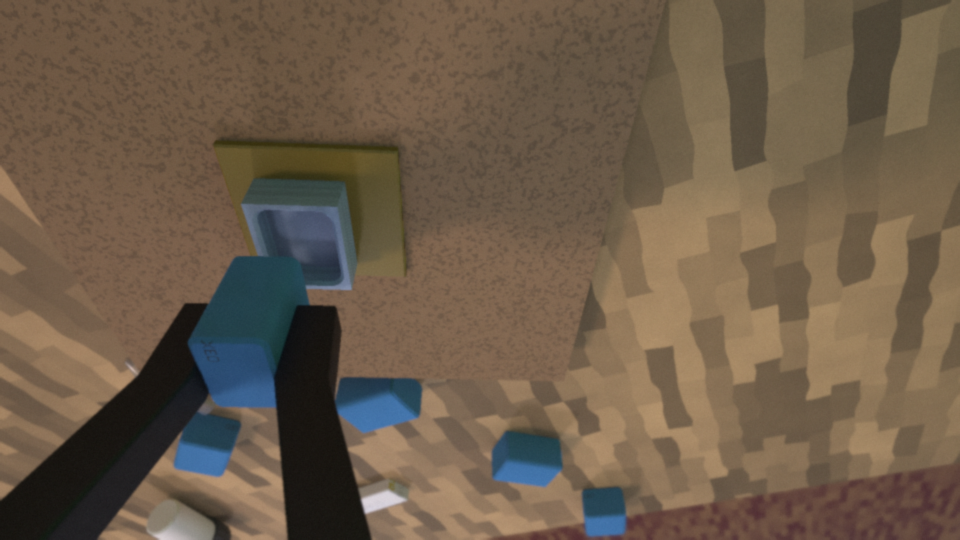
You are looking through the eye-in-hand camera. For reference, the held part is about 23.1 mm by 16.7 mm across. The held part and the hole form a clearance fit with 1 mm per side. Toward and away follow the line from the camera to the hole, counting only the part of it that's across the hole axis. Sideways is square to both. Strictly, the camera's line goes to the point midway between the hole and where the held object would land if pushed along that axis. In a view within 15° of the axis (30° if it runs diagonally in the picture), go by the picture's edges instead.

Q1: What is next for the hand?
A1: Swing the held part's back end 5 degrees away from the camera, pivoting on its leading end. Move the held part 2.7 mm right and 6.8 mm toward the camera. Then push it straight in.
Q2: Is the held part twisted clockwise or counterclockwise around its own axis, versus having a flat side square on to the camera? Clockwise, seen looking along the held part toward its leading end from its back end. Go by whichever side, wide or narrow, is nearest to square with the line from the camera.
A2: Counterclockwise
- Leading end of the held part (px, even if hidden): [275, 289]
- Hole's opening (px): [300, 250]
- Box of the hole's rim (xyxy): [252, 211, 342, 284]
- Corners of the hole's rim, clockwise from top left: [252, 211], [329, 213], [342, 284], [274, 282]
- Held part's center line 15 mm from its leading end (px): [257, 331]
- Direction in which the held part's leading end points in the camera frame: [-0.01, -0.63, 0.77]
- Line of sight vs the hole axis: 45 degrees
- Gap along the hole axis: 9.6 mm
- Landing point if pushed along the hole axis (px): [284, 263]
